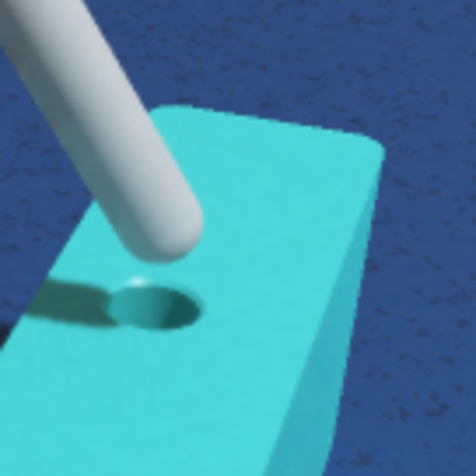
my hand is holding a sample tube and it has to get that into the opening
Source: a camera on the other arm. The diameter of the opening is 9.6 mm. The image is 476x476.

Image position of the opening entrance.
(152, 303)
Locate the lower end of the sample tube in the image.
(177, 253)
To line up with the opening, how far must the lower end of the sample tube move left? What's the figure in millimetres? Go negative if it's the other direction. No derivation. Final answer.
1.9
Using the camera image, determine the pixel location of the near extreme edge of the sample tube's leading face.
(177, 264)
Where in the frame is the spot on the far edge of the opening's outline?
(155, 281)
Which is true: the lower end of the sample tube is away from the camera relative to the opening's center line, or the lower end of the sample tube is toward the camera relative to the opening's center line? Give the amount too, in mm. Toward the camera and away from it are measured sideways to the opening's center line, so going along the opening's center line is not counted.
Toward, 4.7 mm
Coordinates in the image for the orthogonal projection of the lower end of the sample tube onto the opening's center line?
(161, 229)
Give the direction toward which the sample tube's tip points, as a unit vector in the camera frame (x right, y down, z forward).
[0.54, 0.71, 0.46]
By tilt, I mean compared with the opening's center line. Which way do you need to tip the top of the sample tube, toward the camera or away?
away
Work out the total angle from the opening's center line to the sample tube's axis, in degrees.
31.7 deg
